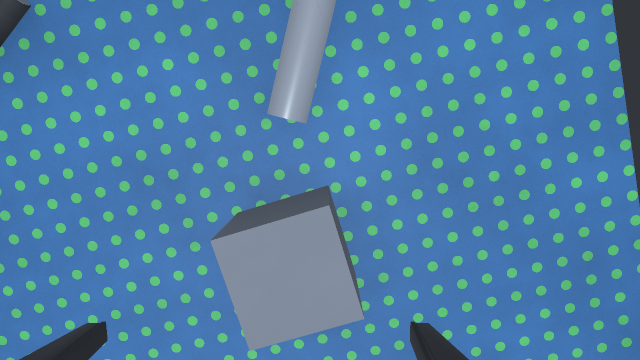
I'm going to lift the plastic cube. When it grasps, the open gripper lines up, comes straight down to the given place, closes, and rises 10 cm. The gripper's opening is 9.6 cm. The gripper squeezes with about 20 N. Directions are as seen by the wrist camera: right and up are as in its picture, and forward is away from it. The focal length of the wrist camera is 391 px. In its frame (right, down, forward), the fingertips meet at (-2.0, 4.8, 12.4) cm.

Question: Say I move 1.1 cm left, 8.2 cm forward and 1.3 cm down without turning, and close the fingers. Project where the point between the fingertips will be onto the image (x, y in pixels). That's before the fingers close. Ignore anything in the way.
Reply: (261, 296)

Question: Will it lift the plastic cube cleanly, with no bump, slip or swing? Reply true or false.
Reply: false

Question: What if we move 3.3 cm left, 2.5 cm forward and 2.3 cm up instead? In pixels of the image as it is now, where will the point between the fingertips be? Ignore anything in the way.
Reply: (181, 245)

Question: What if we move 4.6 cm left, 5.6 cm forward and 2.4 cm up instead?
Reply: (176, 232)

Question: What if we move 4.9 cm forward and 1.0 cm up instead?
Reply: (275, 265)

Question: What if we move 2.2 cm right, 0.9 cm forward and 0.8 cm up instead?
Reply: (327, 296)
